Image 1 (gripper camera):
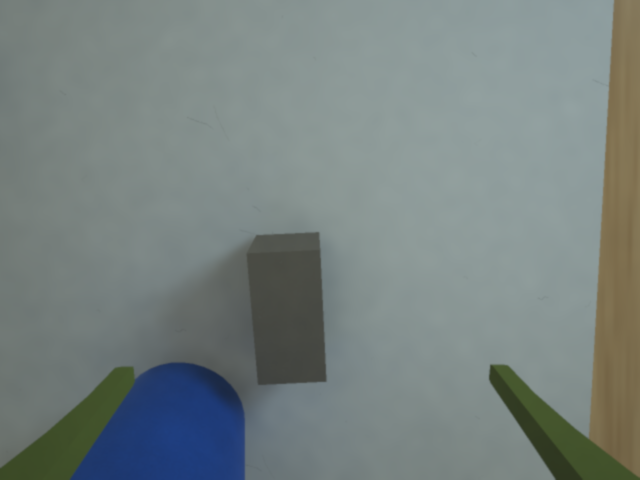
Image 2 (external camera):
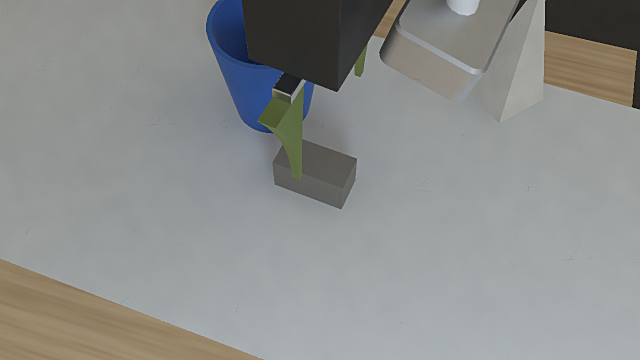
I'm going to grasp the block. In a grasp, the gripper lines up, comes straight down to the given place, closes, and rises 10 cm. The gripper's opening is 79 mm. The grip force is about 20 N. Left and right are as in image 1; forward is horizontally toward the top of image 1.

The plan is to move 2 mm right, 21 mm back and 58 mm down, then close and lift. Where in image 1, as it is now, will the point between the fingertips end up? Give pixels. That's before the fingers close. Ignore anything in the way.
[319, 341]

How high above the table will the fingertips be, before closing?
31 mm

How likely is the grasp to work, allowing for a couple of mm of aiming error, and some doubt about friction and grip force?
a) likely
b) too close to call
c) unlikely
c
